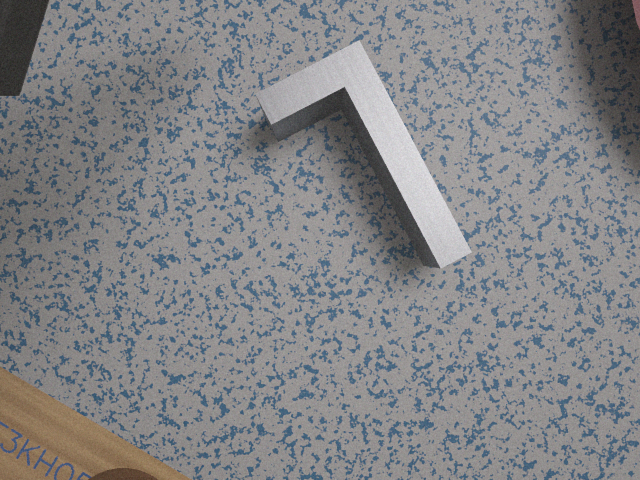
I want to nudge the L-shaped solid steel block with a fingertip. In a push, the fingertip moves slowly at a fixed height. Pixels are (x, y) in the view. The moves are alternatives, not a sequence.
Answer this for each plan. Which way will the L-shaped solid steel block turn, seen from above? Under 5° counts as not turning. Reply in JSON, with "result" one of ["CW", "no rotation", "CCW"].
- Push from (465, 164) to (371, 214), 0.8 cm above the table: {"result": "CW"}
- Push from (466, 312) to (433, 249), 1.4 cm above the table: {"result": "no rotation"}
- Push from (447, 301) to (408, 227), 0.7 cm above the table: {"result": "no rotation"}
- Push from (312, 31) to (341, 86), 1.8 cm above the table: {"result": "no rotation"}
